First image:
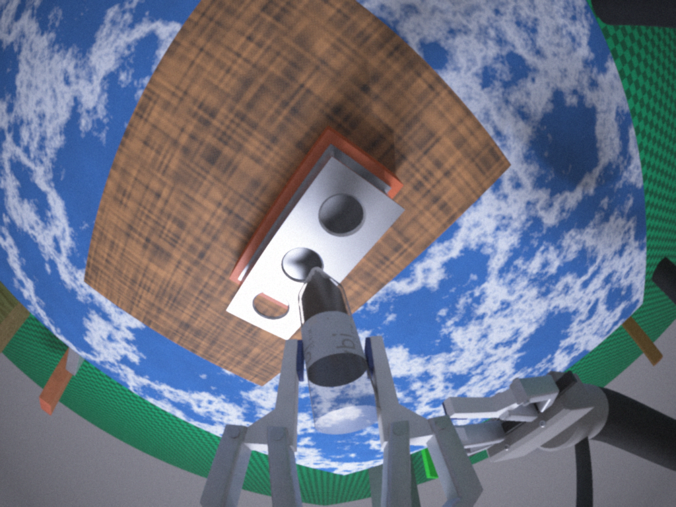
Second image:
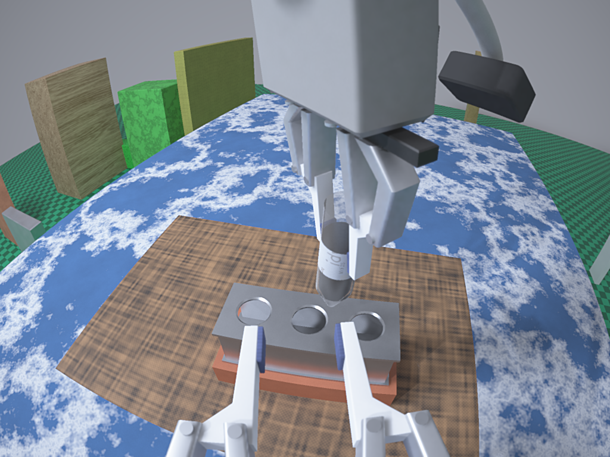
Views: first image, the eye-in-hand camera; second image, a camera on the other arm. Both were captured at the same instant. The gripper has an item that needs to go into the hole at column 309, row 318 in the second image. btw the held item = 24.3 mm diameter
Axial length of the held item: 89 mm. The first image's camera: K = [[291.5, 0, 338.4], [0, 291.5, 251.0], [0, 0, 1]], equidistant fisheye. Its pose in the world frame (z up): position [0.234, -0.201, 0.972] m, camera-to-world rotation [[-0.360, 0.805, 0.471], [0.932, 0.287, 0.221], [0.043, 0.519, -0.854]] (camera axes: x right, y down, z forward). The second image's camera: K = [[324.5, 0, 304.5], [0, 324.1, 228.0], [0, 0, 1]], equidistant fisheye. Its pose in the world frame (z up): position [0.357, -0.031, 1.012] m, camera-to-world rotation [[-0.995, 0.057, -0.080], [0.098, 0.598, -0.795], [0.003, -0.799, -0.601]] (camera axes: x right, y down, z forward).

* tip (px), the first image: (316, 271)
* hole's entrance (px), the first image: (302, 265)
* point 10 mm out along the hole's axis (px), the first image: (301, 274)
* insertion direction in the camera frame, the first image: [-0.04, -0.52, 0.85]
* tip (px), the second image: (331, 303)
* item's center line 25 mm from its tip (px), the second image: (335, 282)
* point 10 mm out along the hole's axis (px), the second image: (309, 310)
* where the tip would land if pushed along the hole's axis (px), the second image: (329, 322)
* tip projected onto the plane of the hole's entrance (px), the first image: (316, 250)
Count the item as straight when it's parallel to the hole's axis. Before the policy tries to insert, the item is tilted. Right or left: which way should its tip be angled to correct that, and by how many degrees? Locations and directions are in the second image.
Right, 2 degrees
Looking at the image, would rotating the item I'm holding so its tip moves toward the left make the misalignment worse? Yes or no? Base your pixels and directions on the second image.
Yes
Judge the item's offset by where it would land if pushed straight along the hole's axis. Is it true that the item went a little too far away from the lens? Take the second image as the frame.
No
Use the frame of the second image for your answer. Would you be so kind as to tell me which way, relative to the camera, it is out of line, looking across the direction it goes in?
Toward the camera
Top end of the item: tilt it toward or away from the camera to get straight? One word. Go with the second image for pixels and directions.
away
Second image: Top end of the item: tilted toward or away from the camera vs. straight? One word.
toward
